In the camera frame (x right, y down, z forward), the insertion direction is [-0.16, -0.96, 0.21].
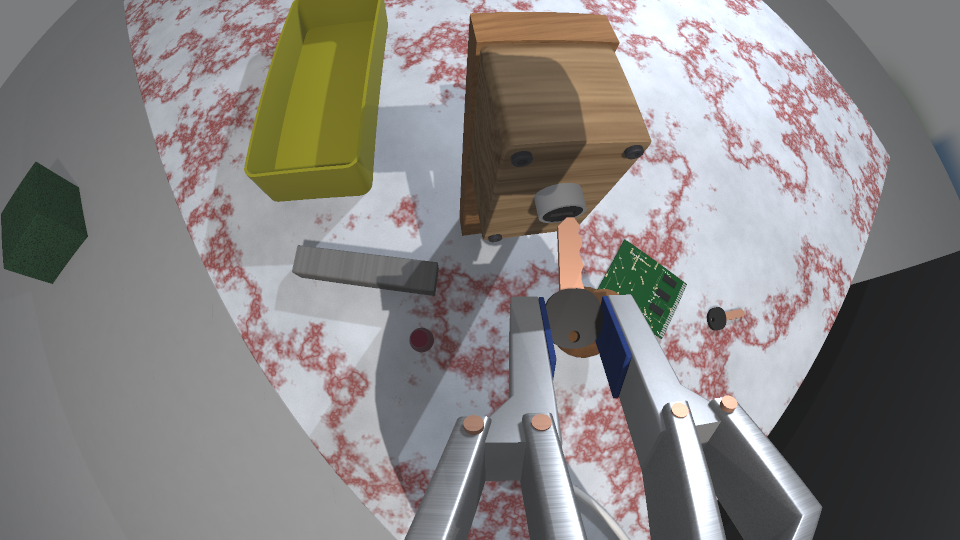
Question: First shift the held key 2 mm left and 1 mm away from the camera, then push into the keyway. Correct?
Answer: No. Swing the held key's rear end 10 degrees right and 3 degrees toward the camera, pivoting on its tip. Roll it 5 degrees clockwise, as seen from its rear end. Then make that move, and slide it straight in.
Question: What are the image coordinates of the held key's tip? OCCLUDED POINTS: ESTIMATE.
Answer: (569, 218)
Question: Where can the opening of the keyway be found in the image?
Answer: (562, 214)
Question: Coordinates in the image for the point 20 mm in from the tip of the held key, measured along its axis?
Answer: (571, 275)
